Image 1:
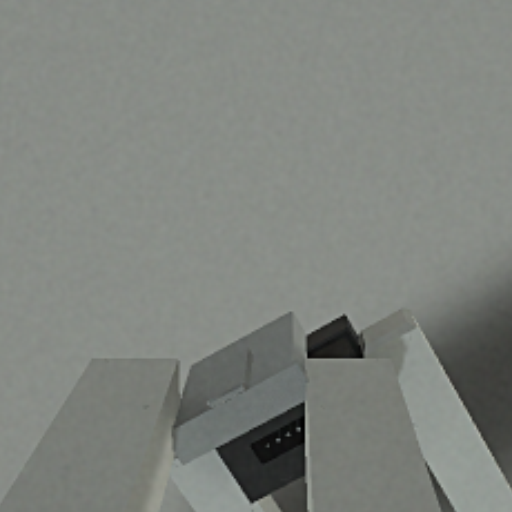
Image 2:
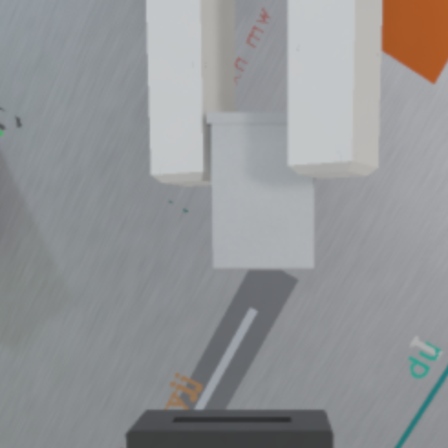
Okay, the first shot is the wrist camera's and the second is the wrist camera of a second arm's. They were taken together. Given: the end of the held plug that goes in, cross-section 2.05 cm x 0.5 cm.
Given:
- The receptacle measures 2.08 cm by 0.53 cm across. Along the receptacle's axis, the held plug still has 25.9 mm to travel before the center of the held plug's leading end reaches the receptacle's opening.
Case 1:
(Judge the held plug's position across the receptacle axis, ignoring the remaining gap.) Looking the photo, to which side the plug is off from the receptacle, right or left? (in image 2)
Right
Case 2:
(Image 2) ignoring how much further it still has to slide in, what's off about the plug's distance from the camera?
it's too far
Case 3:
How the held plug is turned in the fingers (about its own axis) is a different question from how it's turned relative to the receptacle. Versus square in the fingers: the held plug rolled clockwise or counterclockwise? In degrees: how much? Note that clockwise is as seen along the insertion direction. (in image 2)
29.5° counterclockwise
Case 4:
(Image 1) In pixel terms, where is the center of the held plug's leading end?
(247,350)
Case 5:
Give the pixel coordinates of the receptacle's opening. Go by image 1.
(298,431)
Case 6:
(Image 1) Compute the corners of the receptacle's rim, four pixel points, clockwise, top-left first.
(249,445), (336,397), (348,418), (262,465)
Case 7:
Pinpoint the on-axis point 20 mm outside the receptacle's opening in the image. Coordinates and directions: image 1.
(300,473)
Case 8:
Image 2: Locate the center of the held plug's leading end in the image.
(263,269)
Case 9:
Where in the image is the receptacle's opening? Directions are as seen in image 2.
(232,419)
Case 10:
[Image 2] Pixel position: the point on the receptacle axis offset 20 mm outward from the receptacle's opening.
(231,305)
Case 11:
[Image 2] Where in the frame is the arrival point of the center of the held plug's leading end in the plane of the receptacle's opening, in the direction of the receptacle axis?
(263,393)
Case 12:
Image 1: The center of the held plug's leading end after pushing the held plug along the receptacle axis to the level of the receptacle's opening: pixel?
(253,309)
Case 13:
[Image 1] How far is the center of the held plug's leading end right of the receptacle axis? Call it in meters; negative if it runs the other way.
-0.0102
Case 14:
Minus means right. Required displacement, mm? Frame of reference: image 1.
-10.2 mm
